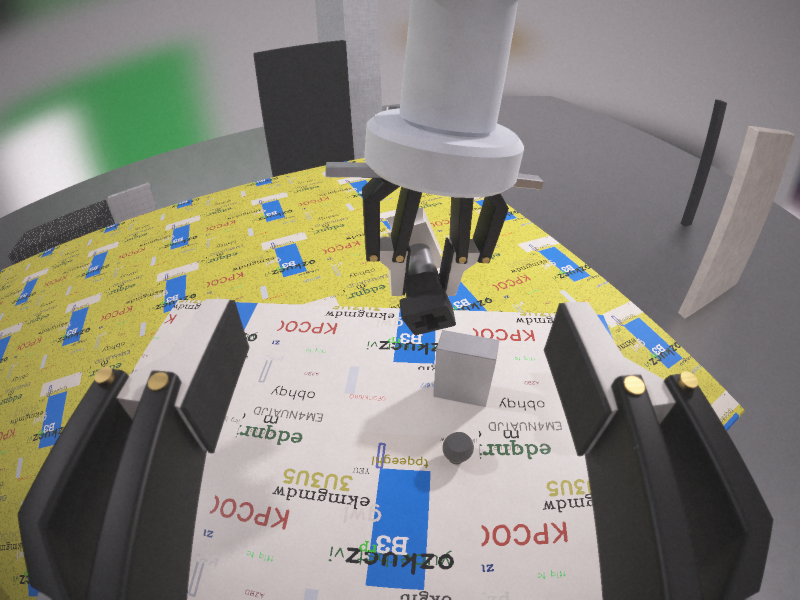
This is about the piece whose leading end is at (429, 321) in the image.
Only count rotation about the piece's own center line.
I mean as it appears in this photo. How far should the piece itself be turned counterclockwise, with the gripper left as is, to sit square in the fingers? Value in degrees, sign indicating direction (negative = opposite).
-26
